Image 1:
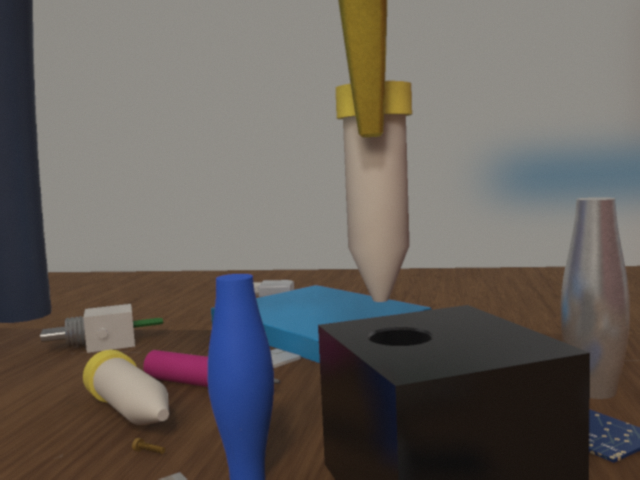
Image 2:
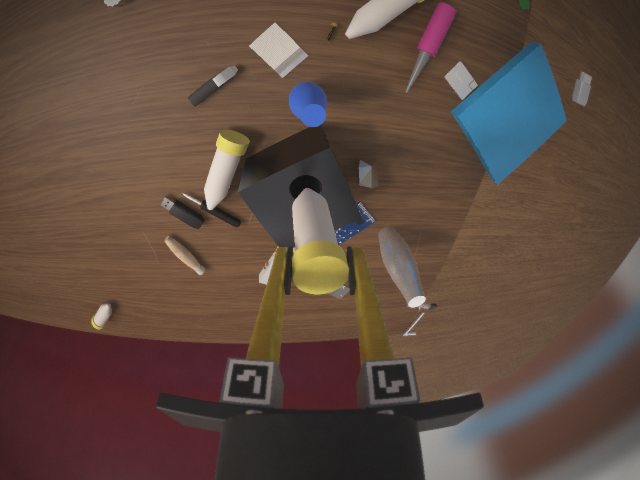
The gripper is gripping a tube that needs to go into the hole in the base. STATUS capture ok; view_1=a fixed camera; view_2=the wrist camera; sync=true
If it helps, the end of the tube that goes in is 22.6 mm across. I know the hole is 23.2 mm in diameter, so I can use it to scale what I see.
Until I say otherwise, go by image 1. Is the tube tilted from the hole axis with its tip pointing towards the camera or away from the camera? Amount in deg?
0°
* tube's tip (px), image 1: (380, 300)
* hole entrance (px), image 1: (400, 336)
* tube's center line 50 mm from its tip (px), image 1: (375, 165)
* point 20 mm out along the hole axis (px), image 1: (398, 283)
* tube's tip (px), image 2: (307, 191)
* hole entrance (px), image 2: (305, 189)
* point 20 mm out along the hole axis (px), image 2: (307, 204)
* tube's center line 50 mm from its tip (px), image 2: (315, 238)
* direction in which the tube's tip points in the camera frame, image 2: [-0.12, -0.65, 0.75]
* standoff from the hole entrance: 13.9 mm
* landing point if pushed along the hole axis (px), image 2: (305, 181)
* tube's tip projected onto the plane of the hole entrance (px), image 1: (381, 336)
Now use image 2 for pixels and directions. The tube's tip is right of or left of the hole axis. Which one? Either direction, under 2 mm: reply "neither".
neither
